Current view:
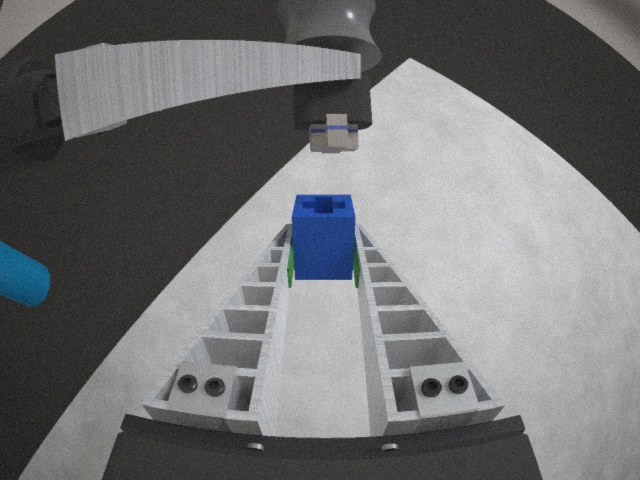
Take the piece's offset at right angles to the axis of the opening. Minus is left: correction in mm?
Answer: -5 mm

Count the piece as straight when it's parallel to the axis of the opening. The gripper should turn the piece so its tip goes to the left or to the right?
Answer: So the tip goes to the left.

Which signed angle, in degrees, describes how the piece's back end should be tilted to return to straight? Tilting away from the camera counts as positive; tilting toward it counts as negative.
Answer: -21°
